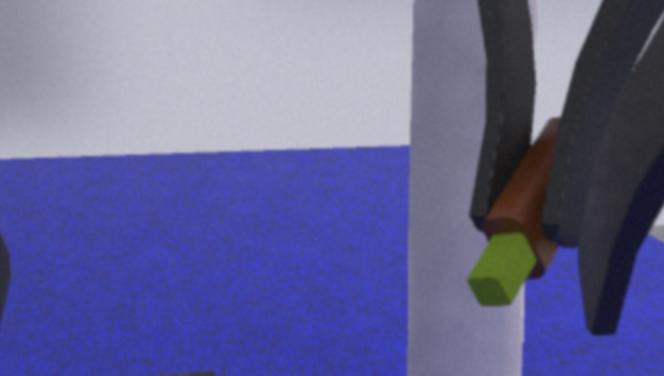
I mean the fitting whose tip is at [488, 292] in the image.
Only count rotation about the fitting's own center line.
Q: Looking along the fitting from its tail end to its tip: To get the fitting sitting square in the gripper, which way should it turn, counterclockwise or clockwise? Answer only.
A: counterclockwise
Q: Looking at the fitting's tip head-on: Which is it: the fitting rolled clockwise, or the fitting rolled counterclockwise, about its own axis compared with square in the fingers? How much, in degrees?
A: 14 deg counterclockwise
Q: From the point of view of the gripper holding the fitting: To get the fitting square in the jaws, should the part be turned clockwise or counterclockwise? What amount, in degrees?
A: 14 deg counterclockwise
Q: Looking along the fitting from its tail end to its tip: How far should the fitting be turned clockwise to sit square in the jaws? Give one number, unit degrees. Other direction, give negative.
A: -14
